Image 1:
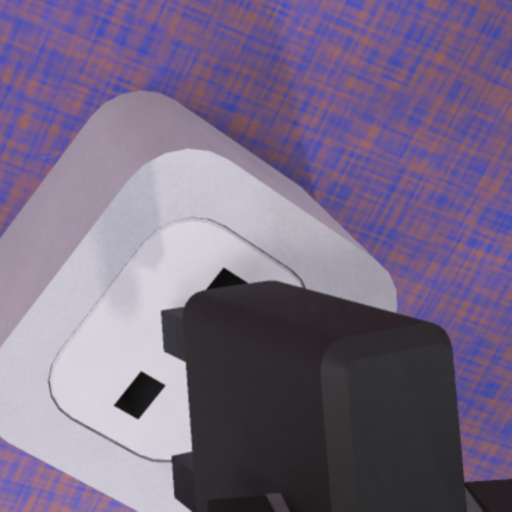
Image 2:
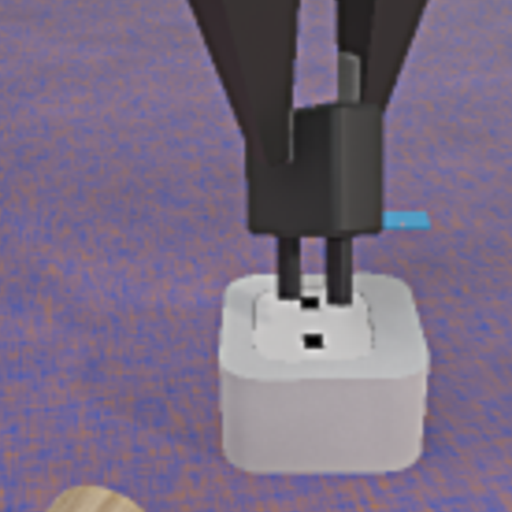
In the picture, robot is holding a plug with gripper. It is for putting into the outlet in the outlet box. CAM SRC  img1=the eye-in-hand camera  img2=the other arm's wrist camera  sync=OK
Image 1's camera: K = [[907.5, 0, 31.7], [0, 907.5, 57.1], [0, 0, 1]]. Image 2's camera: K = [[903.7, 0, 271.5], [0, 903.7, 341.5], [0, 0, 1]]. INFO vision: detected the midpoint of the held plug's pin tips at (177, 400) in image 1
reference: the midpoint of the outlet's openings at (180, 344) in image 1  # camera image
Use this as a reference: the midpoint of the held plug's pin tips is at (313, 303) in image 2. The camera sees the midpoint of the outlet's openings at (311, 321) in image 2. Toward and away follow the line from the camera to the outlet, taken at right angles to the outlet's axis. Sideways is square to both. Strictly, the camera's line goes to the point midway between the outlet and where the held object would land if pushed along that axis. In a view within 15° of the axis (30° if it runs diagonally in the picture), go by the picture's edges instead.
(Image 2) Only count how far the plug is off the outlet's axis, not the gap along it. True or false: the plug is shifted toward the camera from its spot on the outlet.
True

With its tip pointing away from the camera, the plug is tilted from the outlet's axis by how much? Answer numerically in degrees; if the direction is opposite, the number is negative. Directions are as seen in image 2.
-23

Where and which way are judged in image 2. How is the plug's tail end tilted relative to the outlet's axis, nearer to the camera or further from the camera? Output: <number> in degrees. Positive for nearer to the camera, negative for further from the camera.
-23

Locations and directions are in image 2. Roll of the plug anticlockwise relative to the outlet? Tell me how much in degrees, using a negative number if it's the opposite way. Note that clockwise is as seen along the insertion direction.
35

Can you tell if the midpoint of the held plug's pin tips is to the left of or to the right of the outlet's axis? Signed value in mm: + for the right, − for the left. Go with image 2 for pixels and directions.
0.4

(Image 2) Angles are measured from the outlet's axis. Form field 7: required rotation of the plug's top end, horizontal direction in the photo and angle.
Right, 2°

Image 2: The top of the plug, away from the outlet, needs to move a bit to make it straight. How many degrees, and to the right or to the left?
2° to the right
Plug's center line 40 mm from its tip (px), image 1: (348, 500)
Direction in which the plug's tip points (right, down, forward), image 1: [-0.33, 0.07, 0.94]
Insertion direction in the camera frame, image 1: [-0.13, -0.26, 0.96]
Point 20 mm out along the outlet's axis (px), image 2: (312, 256)
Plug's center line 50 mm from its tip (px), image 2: (310, 112)
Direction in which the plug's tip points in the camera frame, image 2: [0.02, 0.99, 0.14]
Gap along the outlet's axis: 8.4 mm
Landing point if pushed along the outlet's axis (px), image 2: (313, 330)
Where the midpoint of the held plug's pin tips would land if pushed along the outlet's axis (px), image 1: (162, 368)
